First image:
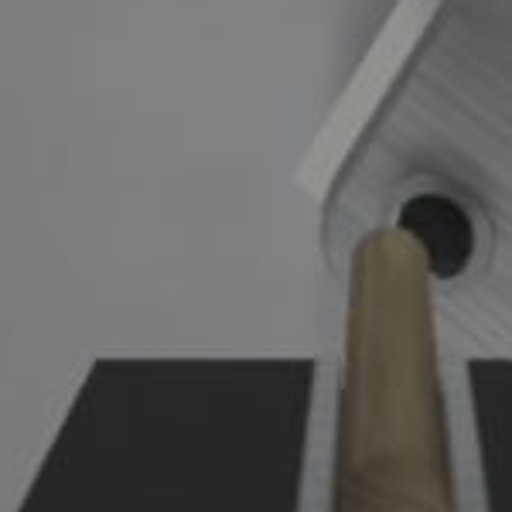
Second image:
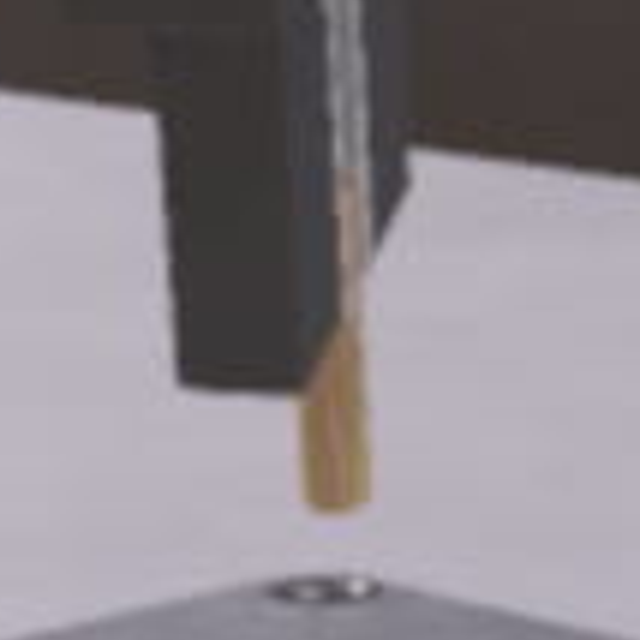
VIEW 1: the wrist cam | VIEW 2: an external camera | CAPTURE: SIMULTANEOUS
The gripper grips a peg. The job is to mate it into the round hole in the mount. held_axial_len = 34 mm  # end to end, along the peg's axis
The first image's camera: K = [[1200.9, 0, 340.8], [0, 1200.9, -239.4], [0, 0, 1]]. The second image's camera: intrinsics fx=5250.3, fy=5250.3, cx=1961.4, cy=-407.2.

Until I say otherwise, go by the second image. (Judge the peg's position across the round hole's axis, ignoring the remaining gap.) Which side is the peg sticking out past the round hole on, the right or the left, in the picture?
right
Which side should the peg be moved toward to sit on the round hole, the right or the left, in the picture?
left
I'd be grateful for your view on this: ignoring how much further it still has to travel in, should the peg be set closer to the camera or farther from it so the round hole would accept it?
closer
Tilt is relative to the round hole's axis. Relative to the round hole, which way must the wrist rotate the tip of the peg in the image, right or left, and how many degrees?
Left, 4 degrees
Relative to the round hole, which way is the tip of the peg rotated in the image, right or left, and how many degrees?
Right, 4 degrees
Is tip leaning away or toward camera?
away
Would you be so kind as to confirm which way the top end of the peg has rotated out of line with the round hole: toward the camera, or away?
Toward
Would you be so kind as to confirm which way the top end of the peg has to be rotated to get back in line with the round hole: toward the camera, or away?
Away
